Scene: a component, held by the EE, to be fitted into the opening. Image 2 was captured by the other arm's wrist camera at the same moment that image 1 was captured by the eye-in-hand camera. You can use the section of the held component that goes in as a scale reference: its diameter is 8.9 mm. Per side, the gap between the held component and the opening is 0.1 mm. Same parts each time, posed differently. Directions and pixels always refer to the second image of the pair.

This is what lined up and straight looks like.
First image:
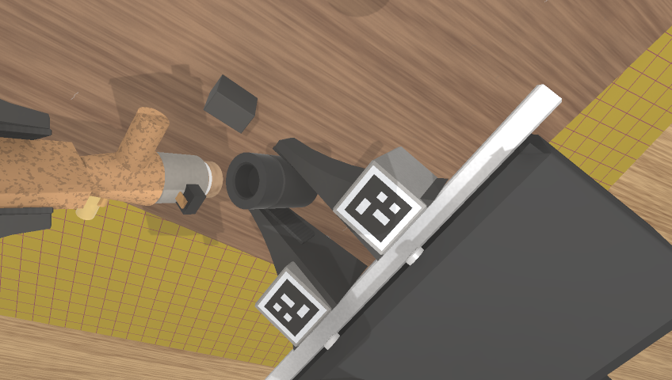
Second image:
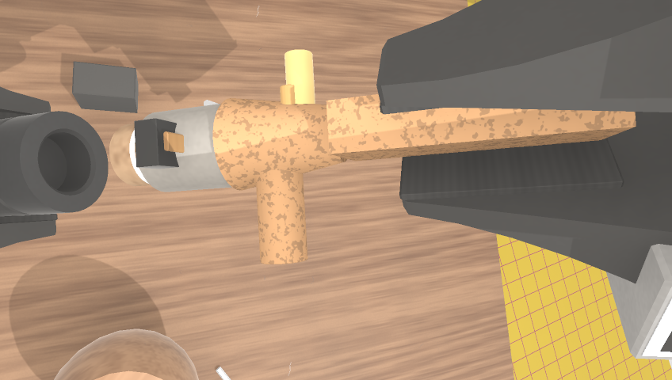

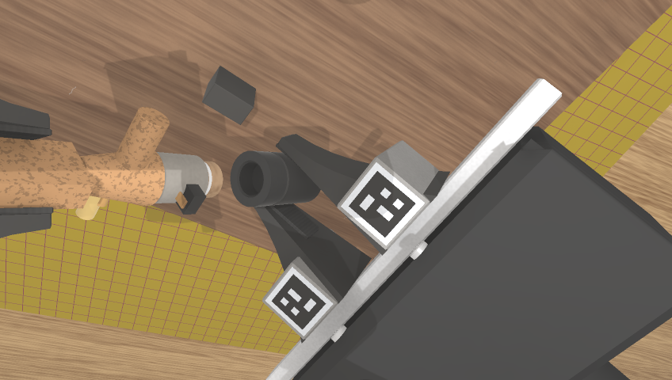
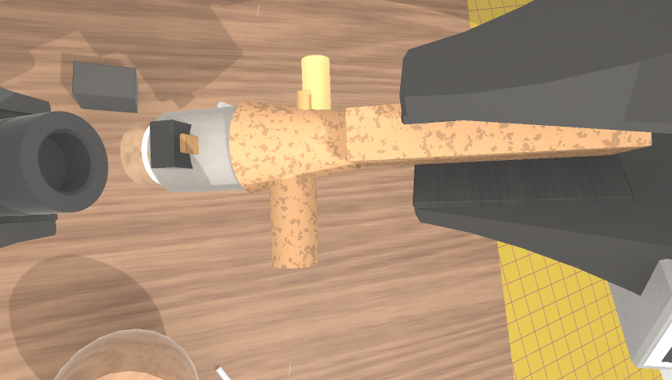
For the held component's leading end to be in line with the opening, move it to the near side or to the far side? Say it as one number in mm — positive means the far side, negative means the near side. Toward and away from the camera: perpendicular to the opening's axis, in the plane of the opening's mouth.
0

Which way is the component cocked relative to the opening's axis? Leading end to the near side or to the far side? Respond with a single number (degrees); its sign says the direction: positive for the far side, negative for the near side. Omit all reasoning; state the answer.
-1.4
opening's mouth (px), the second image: (68, 162)
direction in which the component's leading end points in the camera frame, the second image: [-0.97, 0.03, 0.26]
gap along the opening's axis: 13 mm
